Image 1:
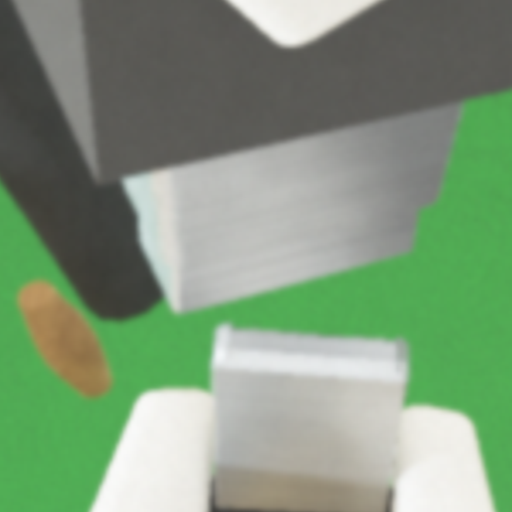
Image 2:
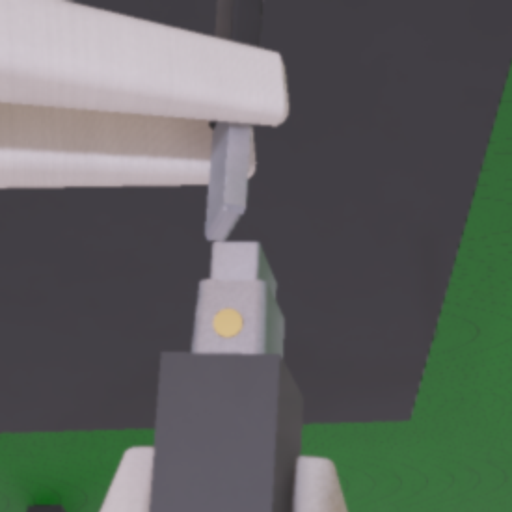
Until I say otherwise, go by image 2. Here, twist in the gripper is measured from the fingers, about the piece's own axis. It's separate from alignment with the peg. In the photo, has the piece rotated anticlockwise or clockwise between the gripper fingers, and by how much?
It has rotated 12.2° anticlockwise between the fingers.
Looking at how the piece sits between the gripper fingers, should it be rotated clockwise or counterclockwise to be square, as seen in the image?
Clockwise
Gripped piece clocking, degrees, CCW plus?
+12.2°
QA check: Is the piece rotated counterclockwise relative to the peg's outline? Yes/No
Yes
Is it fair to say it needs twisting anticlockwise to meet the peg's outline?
No
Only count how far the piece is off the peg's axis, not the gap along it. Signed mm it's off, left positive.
-5 mm
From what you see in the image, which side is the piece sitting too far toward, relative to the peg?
The right
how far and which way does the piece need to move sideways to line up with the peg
5 mm left
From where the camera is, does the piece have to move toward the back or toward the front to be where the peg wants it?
back
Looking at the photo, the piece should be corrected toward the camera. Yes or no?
No
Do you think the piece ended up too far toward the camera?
Yes
